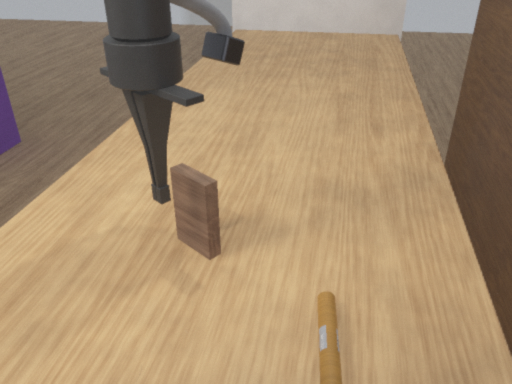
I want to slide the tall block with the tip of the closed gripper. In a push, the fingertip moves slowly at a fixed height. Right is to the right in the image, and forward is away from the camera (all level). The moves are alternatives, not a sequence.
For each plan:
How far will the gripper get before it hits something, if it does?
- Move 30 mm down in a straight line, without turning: All the way
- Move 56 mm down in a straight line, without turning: All the way
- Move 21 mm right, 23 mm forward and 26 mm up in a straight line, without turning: All the way
